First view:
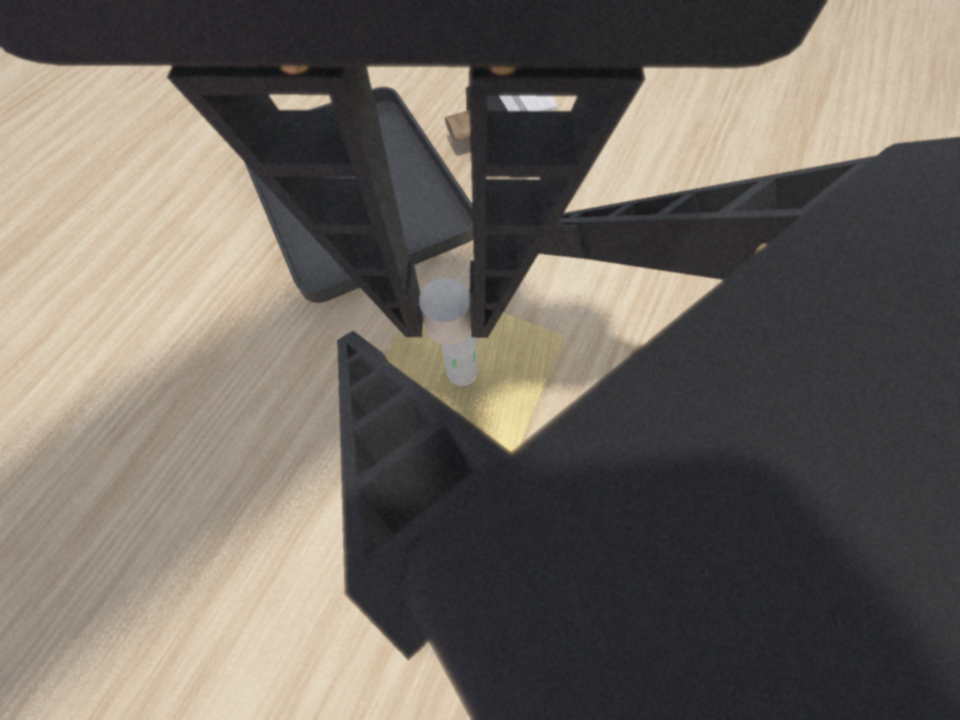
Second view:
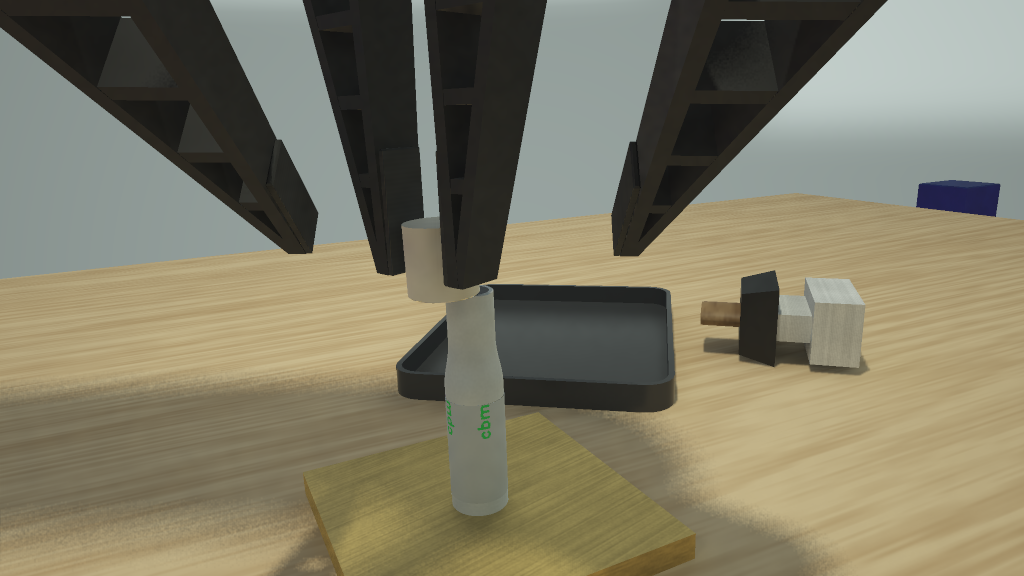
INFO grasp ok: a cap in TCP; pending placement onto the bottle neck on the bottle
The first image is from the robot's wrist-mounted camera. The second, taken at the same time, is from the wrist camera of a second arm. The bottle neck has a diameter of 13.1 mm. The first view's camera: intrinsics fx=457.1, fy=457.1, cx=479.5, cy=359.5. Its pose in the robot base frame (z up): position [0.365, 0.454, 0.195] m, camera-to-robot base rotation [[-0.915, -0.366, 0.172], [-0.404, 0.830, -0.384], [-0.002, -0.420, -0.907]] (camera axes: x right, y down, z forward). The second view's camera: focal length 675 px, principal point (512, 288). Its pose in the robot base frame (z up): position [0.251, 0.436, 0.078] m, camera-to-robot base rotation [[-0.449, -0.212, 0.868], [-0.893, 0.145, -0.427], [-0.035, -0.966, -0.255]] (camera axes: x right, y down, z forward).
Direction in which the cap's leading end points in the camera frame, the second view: [0.05, 0.97, 0.26]
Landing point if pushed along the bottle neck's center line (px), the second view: (444, 294)
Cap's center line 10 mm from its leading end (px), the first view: (446, 312)
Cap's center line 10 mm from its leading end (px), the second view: (441, 256)
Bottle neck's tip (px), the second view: (469, 290)
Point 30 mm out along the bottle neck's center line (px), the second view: (463, 178)
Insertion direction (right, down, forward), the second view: [0.04, 0.97, 0.25]
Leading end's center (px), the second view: (444, 293)
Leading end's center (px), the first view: (448, 324)
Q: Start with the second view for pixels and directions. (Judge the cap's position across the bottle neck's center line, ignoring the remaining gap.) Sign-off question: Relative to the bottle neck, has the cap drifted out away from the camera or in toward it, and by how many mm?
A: In toward the camera, 3 mm
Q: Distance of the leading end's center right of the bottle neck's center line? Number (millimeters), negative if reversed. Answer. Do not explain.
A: -7
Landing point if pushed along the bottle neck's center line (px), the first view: (448, 324)
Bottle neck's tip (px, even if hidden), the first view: (456, 310)
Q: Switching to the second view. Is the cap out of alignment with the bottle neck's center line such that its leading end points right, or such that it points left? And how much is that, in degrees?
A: 1° right
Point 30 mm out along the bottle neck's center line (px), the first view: (452, 267)
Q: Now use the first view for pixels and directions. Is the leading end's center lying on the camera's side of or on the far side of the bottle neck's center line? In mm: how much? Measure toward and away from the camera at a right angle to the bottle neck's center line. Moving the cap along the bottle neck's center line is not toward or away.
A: 6 mm to the camera's side
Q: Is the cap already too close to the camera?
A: Yes
